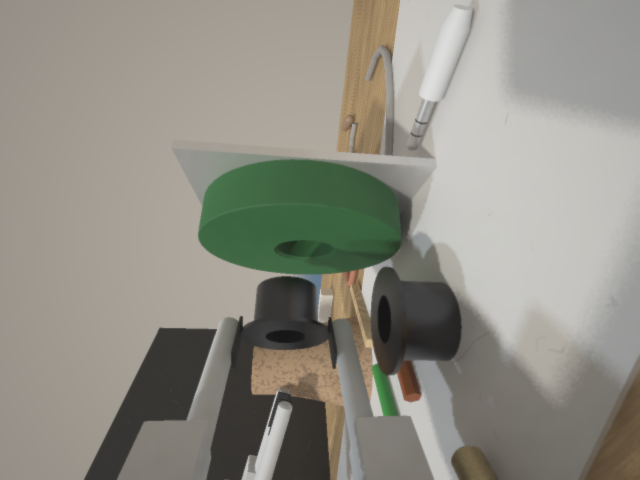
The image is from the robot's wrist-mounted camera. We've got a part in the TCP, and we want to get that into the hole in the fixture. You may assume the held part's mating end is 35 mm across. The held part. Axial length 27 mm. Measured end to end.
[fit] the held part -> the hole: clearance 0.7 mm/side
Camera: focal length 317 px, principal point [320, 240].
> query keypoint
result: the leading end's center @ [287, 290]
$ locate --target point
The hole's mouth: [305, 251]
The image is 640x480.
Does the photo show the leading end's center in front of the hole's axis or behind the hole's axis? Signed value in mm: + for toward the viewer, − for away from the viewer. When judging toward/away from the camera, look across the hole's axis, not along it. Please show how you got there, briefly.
Leading end at [287, 290], hole at [305, 251]
Gap along the axis ≈ 28.4 mm
Pushed straight in, it lands at [289, 244]
Its miss has a component of 5.9 px toward the viewer
Scale that way ≈ 0.53 px/mm
Offset = 5.9 / 0.53 = 11.1 mm
Final answer: 11.1
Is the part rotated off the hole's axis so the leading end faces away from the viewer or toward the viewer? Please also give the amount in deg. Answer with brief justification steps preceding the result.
If it were straight, the part would be seen about 78° from end-on
It's seen about 63° from end-on
Its tail end leans 78 - 63 = 15° toward the viewer, so its leading end points away from the viewer
Final answer: 15 degrees away
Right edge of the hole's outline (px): [333, 252]
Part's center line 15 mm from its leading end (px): [286, 315]
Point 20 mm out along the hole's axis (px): [304, 281]
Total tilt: 15 degrees
